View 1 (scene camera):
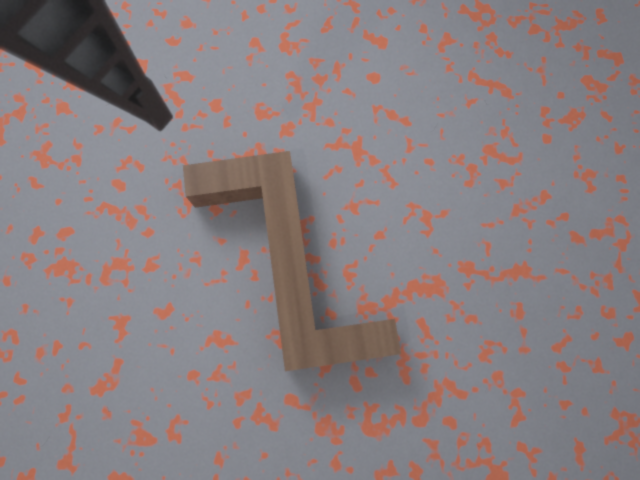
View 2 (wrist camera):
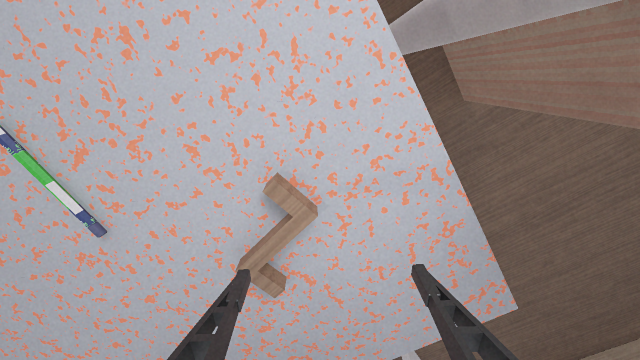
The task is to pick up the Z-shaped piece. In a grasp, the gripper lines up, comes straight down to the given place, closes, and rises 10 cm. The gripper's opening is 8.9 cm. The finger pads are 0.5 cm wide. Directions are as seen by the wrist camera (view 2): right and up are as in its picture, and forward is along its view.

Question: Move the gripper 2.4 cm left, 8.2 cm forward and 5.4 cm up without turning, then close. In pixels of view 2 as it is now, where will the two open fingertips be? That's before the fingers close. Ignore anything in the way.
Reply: (249, 178) and (350, 175)

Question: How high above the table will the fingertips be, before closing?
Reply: 0.7 cm

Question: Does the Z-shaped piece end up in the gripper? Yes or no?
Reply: No
